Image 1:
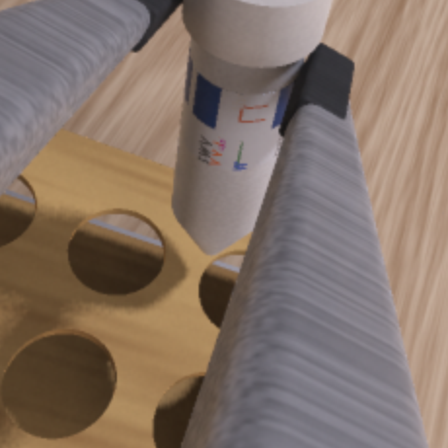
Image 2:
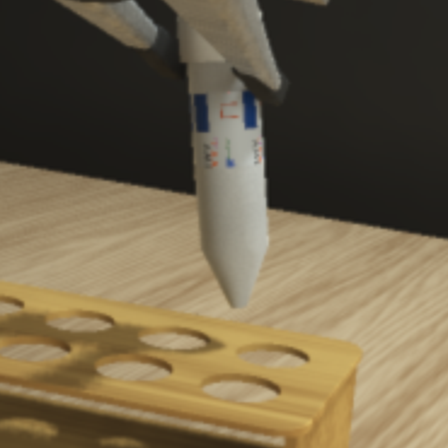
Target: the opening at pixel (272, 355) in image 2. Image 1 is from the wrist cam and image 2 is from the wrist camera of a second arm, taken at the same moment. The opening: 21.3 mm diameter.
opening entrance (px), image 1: (244, 292)
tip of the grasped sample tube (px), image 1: (211, 245)
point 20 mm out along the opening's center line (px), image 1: (270, 251)
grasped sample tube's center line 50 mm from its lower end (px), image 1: (239, 98)
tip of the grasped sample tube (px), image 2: (238, 306)
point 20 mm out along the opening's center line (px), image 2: (279, 288)
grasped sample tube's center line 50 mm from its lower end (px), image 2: (227, 134)
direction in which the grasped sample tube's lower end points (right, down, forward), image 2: [0.06, 0.99, 0.12]
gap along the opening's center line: 12 mm
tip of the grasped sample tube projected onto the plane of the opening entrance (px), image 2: (234, 347)
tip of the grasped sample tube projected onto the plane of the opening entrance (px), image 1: (197, 271)
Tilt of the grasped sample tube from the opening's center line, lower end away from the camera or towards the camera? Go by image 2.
towards
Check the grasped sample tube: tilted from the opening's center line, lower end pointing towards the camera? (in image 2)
yes
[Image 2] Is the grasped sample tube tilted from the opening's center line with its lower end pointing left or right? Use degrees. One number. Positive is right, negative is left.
9
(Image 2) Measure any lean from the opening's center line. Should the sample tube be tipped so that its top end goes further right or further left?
right
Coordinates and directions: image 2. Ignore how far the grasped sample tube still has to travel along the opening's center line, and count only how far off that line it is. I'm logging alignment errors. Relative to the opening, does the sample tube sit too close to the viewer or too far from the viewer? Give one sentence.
It sits too far from the viewer.
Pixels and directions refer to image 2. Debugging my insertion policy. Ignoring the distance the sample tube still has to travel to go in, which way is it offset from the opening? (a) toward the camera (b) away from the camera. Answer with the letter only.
b
